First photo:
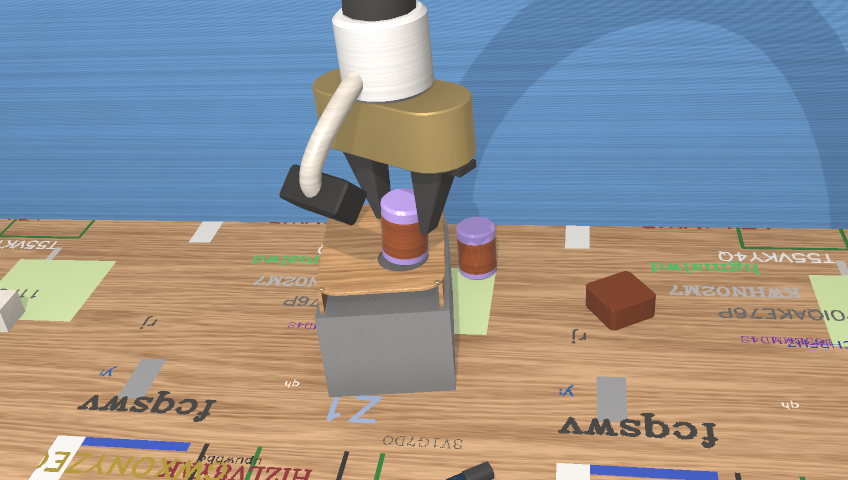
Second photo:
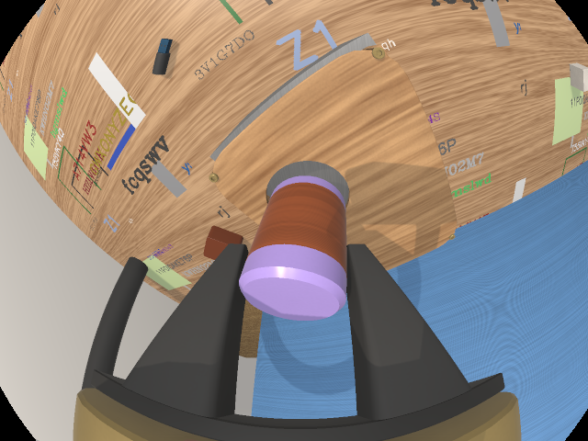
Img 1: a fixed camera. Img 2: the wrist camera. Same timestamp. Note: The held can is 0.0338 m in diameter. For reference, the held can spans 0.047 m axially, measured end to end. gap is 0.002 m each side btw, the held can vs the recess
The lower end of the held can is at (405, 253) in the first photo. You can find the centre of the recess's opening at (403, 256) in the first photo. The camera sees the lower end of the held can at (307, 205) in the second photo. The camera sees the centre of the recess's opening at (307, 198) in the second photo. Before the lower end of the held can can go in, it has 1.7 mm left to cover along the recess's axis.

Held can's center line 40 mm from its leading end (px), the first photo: (404, 208)
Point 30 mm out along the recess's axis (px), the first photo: (399, 222)
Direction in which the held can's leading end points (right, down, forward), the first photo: [0.00, 0.80, 0.60]
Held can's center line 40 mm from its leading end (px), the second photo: (293, 283)
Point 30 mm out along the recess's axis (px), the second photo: (307, 251)
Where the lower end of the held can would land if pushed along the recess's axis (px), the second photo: (307, 203)
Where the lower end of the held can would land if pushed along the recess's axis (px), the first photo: (405, 255)

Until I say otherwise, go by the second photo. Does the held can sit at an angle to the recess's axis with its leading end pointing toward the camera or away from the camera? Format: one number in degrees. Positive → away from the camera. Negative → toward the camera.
0

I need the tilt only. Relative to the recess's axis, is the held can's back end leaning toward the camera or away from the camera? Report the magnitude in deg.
0 degrees

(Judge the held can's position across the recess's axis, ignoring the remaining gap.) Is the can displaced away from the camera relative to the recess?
Yes

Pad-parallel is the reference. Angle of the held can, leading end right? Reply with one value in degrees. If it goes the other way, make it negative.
8

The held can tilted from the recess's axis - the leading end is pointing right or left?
Right

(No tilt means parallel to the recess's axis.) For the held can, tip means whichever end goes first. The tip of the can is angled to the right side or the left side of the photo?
It is angled to the right side.
